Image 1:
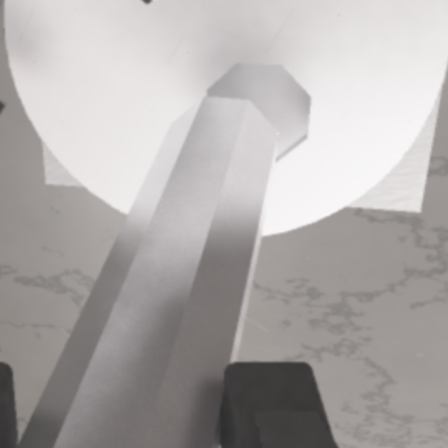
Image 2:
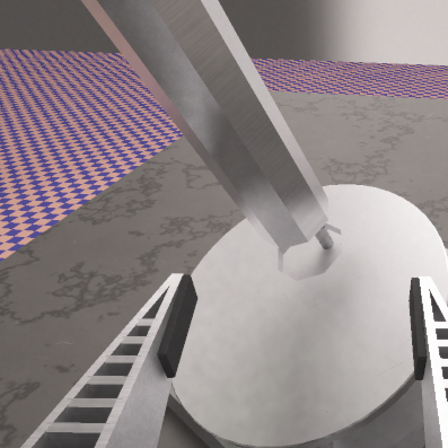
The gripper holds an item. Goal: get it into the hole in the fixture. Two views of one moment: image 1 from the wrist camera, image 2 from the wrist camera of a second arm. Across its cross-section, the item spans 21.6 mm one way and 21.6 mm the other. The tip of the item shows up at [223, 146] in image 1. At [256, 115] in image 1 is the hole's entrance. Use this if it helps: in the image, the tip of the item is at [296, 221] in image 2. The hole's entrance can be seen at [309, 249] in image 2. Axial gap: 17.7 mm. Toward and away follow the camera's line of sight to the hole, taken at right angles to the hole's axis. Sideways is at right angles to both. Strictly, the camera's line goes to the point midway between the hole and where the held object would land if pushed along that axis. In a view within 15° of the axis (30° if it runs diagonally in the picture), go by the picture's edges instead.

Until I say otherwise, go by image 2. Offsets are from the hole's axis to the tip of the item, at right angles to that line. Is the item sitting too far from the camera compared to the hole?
No

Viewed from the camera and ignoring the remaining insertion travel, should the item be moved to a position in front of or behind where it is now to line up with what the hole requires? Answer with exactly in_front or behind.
behind

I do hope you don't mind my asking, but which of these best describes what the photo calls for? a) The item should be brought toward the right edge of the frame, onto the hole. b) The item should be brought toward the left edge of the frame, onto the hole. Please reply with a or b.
b

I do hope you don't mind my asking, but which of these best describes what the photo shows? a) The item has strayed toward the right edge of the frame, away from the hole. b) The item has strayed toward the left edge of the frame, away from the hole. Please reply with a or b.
a

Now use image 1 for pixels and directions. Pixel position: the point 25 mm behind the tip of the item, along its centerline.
[205, 201]

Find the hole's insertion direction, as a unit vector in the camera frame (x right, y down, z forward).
[0.25, -0.53, 0.81]

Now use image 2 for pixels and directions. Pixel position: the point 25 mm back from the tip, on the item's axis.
[258, 162]

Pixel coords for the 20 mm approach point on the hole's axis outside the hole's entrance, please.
[283, 211]

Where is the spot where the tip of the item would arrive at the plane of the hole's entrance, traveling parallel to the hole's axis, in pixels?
[319, 255]

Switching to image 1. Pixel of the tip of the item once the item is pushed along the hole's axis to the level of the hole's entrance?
[234, 113]

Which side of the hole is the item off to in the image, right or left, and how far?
Left, 4.7 mm

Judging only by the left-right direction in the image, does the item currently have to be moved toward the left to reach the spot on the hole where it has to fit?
No
